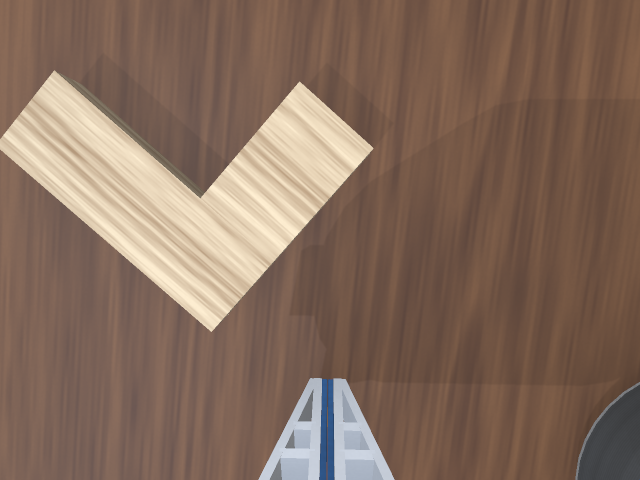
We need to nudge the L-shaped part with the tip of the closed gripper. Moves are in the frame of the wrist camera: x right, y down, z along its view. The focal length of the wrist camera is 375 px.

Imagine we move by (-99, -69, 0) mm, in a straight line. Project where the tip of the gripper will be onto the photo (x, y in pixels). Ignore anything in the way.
(11, 168)

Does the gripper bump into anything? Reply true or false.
true

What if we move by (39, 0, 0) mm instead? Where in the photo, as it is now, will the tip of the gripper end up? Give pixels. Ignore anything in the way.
(451, 389)

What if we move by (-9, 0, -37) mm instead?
(289, 456)

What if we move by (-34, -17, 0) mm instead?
(219, 333)
